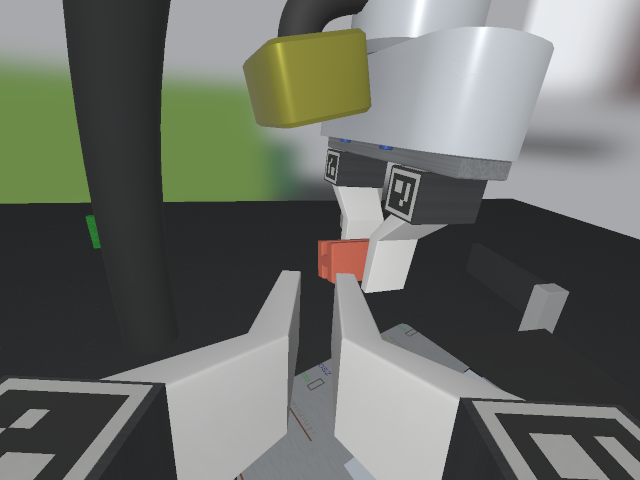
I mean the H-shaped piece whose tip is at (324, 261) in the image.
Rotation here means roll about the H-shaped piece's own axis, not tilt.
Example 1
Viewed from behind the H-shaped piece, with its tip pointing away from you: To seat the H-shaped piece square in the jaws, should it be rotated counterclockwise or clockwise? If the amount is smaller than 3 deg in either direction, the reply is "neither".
counterclockwise
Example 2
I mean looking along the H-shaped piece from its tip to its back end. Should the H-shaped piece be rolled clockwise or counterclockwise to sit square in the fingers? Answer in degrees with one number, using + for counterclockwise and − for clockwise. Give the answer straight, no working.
-17
